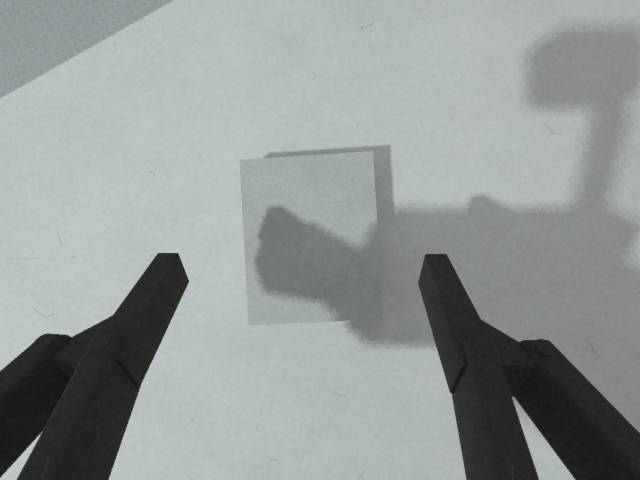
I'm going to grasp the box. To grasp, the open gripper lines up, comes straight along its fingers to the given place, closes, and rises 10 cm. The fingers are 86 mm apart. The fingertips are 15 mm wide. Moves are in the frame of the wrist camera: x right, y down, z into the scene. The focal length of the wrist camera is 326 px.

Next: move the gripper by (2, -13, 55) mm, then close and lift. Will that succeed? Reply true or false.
true
